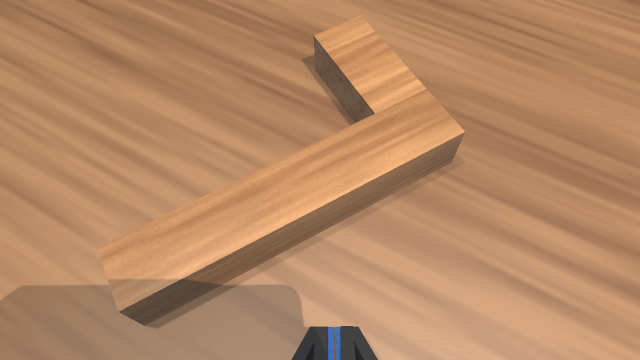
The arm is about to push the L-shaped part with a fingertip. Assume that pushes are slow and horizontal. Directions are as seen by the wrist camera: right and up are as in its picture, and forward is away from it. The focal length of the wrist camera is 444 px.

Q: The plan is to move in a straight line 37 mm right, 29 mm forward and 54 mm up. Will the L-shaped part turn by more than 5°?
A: Yes

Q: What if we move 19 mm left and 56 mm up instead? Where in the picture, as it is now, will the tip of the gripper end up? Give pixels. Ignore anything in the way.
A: (256, 113)

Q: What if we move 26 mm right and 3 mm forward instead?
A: (437, 339)
